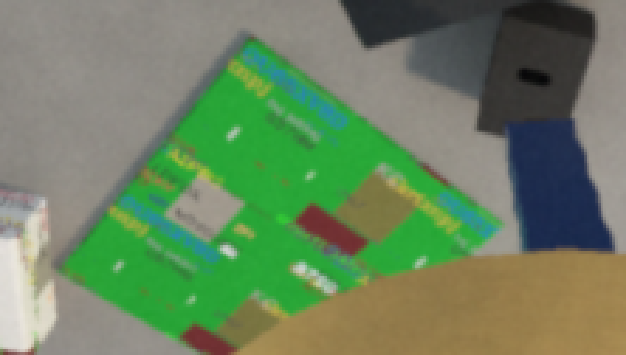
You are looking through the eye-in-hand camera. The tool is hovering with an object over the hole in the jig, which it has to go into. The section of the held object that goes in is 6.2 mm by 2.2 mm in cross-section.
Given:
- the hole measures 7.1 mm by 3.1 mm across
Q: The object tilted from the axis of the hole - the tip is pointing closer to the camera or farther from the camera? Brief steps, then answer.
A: Tip at (535, 123)
30 mm back along its center line: (552, 196)
If it were straight, that would be at (528, 215)
The difference has a component of 19.6 px closer to the camera
At about 4.96 px/mm, that's 19.6 / 4.96 = 4.0 mm
Its back end leans asin(4.0 / 30) = 8° that way, so its tip points farther from the camera
Answer: farther

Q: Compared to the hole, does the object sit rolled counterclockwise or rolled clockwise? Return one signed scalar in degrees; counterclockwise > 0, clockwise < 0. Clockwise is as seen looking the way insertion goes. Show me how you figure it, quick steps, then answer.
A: Across its tip, its midline runs from (519, 124) to (551, 122)
Matched to the hole, that would run from (519, 120) to (550, 126)
So it's rolled about 16° counterclockwise
Answer: 16

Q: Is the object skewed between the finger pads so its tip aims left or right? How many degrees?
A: 8° left

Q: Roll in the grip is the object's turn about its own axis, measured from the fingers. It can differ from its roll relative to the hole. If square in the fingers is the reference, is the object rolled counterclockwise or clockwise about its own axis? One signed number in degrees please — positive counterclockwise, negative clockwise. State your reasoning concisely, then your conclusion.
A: Across its tip, its midline runs from (519, 124) to (551, 122)
Square in the fingers, that would run from (519, 124) to (551, 122)
So it's rolled about 0°
Answer: 0

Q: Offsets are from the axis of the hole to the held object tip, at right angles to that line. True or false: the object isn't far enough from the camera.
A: False

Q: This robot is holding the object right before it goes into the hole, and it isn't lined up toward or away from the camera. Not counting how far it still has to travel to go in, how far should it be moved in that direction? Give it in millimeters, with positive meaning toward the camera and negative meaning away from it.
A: +1.4 mm
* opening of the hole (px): (533, 77)
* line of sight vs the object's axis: 24°
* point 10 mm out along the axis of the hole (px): (531, 101)
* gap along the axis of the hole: 15.5 mm
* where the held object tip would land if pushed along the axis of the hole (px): (538, 84)
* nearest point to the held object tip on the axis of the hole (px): (530, 116)
